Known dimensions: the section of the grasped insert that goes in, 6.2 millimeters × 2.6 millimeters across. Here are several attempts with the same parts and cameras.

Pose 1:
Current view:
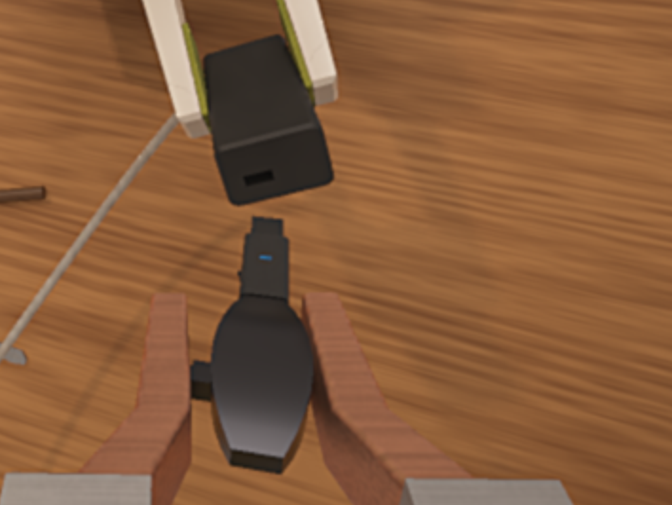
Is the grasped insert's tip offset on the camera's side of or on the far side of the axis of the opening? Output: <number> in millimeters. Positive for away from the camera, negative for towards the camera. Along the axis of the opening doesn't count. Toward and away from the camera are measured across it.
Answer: 1.3

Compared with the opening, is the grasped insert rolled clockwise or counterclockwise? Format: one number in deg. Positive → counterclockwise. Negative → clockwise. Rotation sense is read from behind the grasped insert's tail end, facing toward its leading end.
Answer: -16

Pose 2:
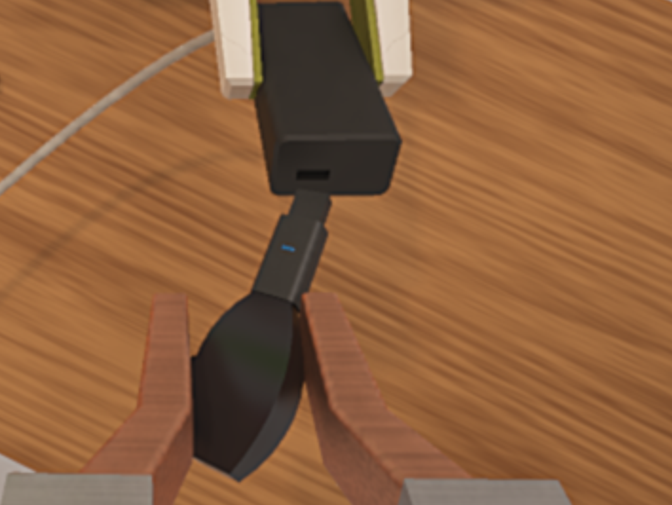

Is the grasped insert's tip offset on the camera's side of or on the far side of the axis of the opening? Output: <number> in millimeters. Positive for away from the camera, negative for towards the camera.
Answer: -1.4

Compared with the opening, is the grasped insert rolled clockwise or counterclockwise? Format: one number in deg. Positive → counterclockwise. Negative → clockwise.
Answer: 22

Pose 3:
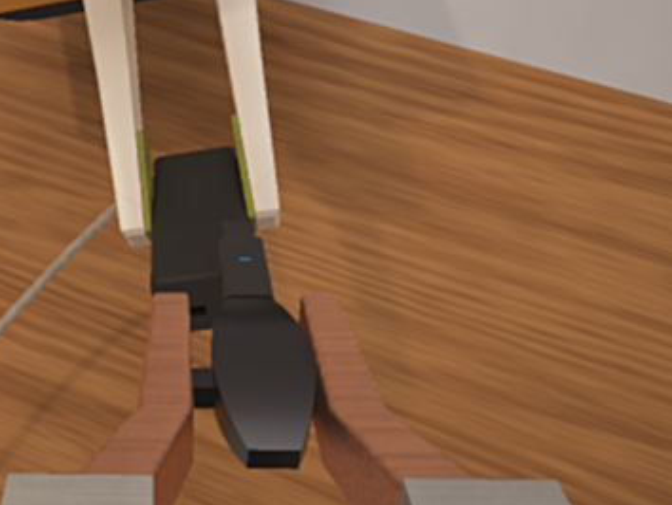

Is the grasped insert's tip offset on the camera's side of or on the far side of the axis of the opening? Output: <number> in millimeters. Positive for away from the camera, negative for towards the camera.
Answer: -23.4

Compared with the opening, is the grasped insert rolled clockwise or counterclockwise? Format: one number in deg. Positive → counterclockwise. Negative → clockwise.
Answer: -9

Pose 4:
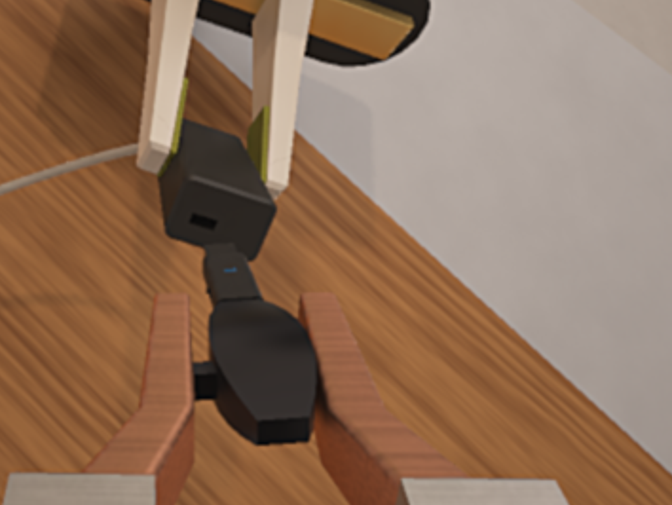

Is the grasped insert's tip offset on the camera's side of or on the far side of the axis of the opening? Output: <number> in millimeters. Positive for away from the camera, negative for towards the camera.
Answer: -2.5

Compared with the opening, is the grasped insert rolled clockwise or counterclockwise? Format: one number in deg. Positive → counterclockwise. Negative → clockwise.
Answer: 21

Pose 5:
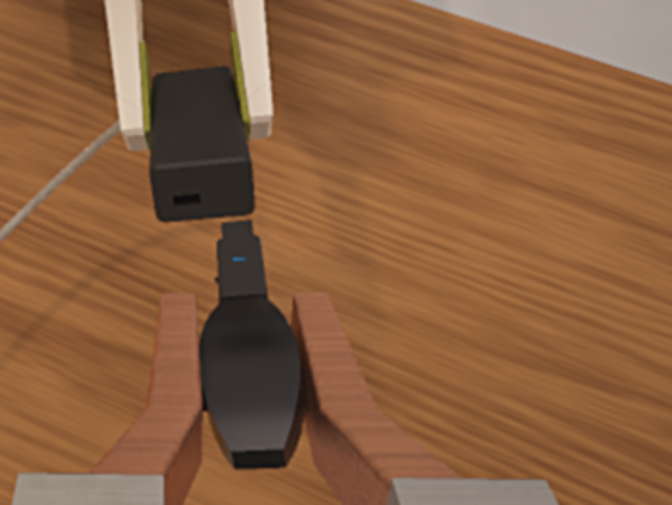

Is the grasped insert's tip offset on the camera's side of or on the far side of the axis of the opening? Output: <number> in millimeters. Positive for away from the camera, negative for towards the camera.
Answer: -6.4

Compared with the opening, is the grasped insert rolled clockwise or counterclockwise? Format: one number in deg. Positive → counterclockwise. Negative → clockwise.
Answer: 3

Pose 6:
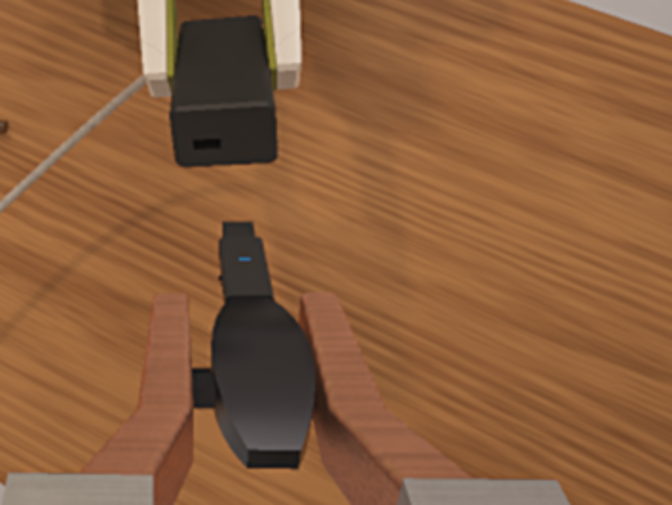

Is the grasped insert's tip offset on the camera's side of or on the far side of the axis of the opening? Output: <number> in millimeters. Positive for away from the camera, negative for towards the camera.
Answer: 5.6

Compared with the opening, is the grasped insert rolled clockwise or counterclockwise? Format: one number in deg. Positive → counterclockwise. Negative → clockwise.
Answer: -6

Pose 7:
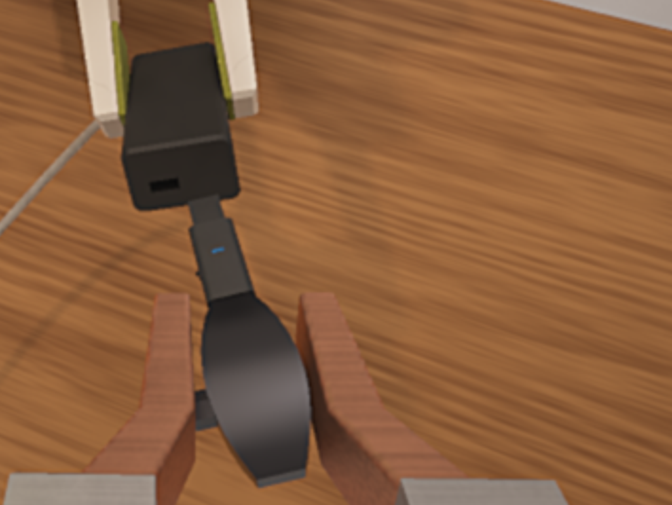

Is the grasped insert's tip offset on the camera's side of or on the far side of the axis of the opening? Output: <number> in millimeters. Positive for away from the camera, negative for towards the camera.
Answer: -3.3

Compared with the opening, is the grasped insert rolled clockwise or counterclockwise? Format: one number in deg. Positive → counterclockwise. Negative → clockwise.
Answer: 0

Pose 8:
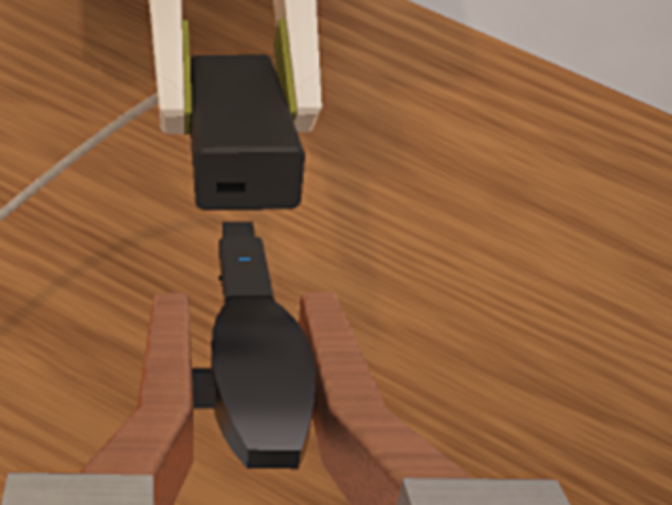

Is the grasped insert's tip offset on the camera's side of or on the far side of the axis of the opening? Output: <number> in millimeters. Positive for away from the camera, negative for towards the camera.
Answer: 0.0

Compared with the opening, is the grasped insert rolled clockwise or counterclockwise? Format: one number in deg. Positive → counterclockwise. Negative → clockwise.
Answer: 0
